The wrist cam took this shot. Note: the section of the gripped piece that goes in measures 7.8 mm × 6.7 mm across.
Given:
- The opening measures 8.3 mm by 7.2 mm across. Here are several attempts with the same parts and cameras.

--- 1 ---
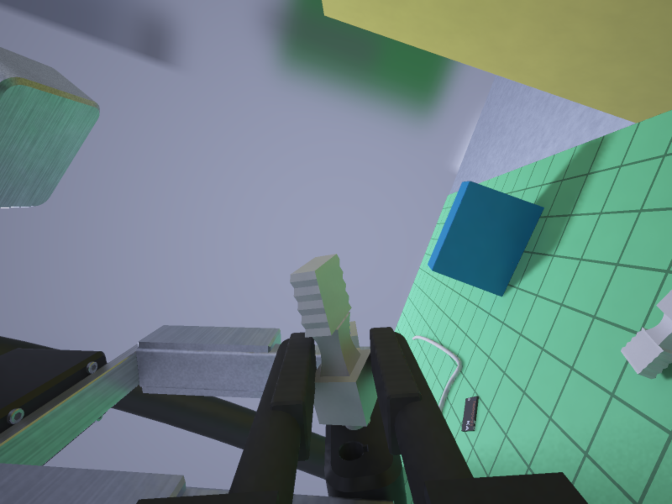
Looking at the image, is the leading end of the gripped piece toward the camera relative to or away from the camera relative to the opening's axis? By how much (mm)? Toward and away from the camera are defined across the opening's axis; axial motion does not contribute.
away, 5 mm
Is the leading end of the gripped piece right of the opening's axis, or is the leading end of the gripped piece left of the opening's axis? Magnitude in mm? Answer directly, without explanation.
right, 3 mm
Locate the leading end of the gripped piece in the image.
(356, 422)
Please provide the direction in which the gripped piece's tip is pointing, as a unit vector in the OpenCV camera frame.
[0.23, 0.96, 0.17]

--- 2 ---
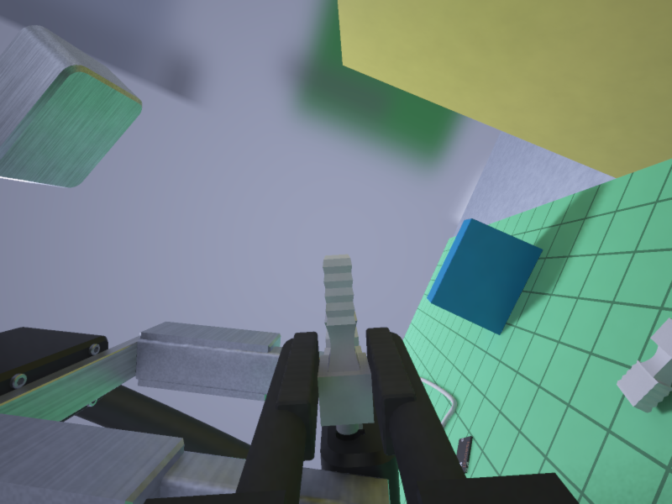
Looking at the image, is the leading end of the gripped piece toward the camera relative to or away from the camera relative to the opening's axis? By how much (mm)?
0 mm
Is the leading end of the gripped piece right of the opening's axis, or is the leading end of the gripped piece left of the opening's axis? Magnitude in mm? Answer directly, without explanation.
0 mm
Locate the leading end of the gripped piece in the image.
(347, 428)
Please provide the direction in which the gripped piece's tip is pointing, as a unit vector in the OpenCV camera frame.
[0.06, 1.00, 0.04]

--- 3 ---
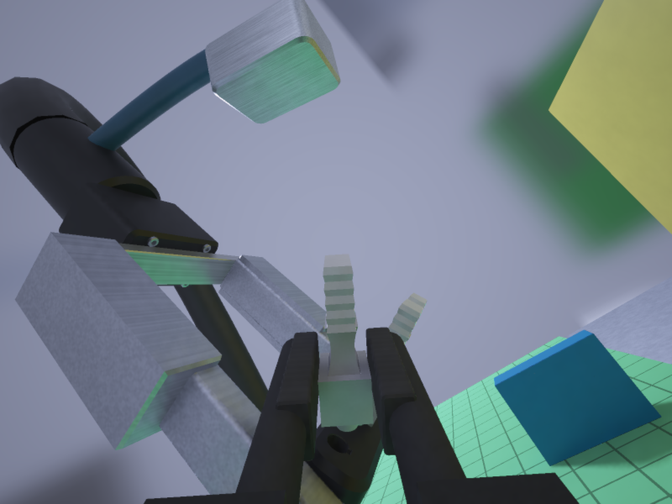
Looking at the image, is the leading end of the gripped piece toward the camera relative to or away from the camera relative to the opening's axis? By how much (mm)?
toward, 2 mm
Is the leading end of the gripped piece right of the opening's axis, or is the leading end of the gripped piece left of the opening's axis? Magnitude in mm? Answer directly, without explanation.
0 mm
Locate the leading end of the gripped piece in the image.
(347, 424)
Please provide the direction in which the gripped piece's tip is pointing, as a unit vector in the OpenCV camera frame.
[0.06, 0.98, 0.16]

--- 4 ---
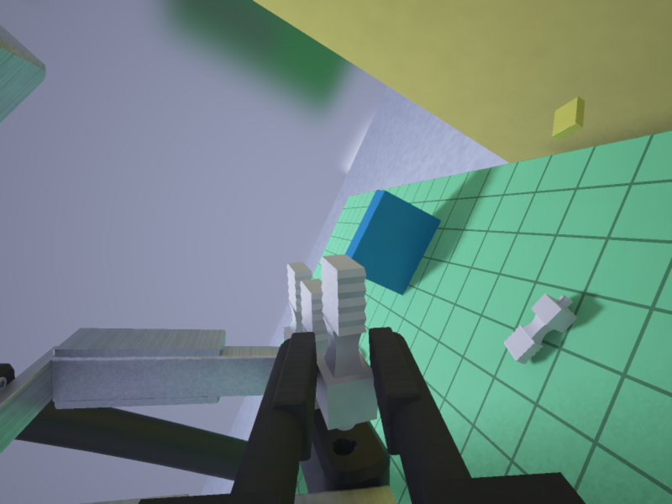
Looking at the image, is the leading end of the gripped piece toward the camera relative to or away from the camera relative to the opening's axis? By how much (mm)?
toward, 3 mm
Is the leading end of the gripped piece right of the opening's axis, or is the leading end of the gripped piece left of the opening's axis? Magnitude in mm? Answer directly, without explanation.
right, 1 mm
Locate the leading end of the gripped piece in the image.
(344, 422)
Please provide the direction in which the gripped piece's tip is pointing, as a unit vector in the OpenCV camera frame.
[0.02, 0.98, 0.21]

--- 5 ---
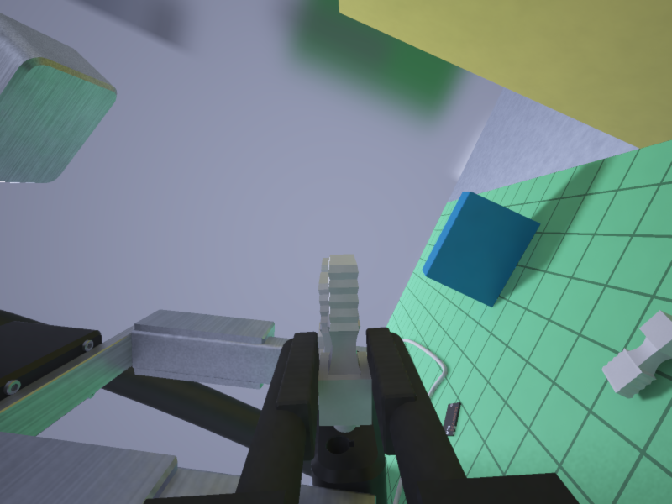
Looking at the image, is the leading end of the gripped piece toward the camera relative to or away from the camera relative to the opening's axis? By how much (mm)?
0 mm
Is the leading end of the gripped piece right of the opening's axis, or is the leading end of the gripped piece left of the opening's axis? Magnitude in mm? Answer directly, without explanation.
right, 2 mm
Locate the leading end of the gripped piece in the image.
(344, 425)
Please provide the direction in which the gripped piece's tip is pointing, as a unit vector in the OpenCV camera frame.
[0.02, 0.99, 0.14]
